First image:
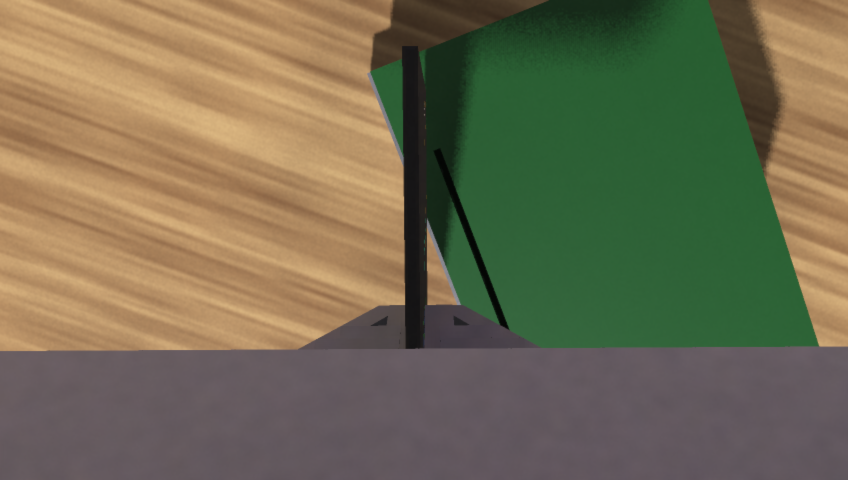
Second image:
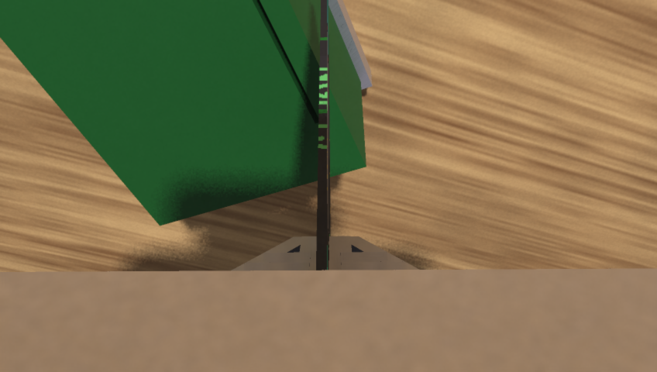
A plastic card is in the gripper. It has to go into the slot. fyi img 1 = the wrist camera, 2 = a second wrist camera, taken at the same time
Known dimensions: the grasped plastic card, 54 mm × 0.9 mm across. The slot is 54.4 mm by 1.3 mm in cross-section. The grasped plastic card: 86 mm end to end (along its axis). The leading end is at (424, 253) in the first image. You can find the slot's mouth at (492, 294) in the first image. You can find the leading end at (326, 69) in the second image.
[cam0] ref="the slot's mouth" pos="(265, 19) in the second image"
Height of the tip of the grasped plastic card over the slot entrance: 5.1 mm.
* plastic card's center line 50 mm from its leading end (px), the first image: (421, 334)
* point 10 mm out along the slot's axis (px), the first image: (496, 307)
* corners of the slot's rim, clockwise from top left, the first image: (435, 156), (442, 153), (545, 424), (539, 427)
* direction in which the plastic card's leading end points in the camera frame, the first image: [0.01, -0.16, 0.99]
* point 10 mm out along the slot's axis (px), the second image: (261, 46)
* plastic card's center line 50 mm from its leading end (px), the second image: (326, 268)
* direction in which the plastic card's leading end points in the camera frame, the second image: [0.00, -0.69, 0.73]
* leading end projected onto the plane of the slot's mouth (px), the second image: (326, 55)
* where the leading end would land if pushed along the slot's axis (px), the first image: (424, 248)
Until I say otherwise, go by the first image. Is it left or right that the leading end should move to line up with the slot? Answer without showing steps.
right
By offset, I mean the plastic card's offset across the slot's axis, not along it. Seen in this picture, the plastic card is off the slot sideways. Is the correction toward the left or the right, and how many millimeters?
Toward the right, 11.9 mm
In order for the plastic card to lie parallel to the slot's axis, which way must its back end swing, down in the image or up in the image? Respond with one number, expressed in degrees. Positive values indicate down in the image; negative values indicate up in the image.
0.1
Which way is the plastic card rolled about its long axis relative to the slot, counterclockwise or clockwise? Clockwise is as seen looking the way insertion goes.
clockwise
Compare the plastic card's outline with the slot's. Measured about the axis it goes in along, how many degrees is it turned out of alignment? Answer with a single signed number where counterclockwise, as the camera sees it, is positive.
-20.7 degrees
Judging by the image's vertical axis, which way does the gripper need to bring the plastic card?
Down
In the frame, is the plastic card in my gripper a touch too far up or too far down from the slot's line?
up
